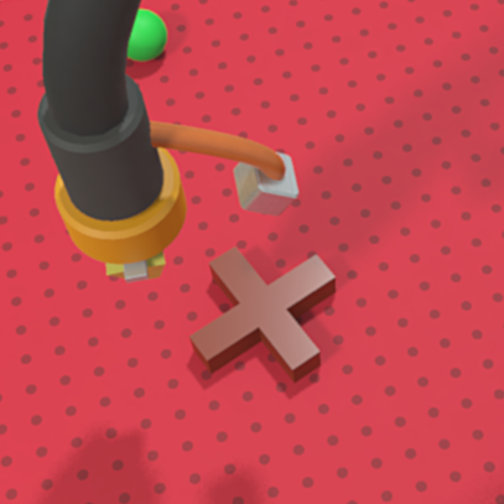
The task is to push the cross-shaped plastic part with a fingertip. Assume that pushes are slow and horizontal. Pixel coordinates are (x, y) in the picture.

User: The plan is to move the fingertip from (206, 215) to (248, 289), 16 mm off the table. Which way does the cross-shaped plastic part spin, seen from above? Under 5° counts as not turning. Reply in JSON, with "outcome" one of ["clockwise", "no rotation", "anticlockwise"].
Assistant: {"outcome": "no rotation"}
